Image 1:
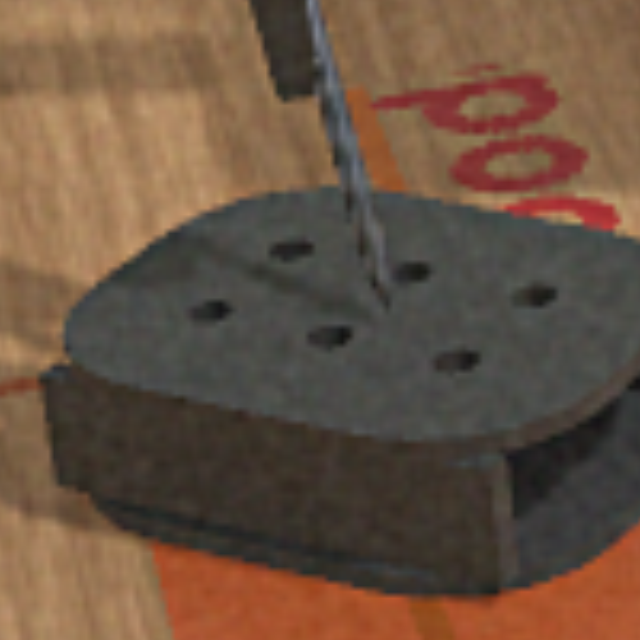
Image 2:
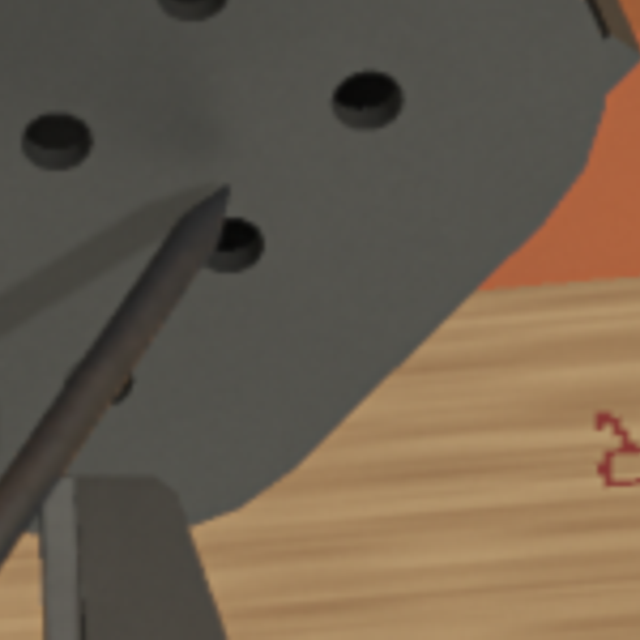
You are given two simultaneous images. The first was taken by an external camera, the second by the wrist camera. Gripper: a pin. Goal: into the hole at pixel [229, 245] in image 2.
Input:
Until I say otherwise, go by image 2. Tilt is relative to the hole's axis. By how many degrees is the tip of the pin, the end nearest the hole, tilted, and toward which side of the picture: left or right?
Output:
32.5° to the right

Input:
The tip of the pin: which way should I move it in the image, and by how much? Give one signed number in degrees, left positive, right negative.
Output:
32.5°

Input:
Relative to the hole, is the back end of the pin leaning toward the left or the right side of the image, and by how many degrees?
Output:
Toward the left side, 32.5 degrees

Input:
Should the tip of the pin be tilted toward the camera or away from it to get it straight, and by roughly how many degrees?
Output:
Away from the camera, 3.8°

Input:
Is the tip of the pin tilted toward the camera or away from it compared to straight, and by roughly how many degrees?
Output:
Toward the camera, 3.8°

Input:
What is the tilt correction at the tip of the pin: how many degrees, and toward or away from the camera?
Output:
3.8° away from the camera

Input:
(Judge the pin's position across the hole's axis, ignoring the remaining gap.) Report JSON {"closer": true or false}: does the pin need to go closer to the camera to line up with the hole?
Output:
{"closer": false}
